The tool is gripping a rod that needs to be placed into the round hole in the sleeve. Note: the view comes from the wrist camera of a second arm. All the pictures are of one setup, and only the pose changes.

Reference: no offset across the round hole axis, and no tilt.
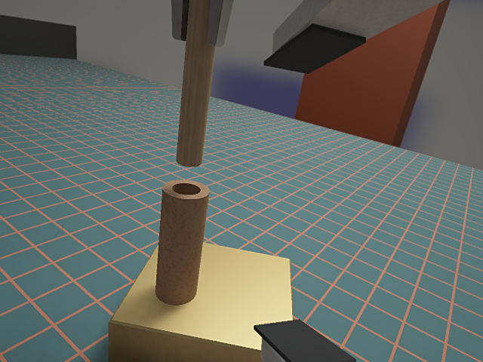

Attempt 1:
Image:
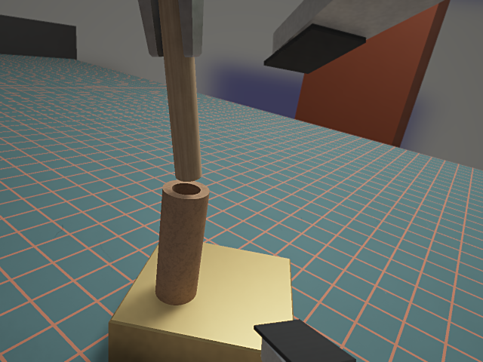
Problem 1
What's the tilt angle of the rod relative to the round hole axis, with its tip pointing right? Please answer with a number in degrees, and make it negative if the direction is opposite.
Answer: +10
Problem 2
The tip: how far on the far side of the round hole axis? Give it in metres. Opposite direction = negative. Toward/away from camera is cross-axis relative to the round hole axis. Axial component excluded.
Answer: -0.004
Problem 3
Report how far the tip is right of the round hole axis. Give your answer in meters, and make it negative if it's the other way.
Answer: 0.000
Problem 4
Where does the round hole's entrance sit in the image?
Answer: (186,188)
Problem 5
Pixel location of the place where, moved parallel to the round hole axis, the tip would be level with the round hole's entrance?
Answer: (187,193)

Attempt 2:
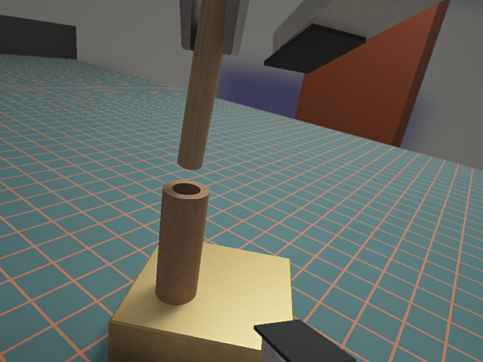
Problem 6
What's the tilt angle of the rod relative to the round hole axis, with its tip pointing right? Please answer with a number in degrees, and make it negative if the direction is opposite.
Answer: -3
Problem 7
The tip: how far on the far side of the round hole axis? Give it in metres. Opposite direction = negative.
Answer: +0.003
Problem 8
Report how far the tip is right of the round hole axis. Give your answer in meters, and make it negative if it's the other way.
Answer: 0.000
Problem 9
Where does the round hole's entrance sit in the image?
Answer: (186,188)
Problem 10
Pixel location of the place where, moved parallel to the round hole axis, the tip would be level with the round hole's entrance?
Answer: (187,185)
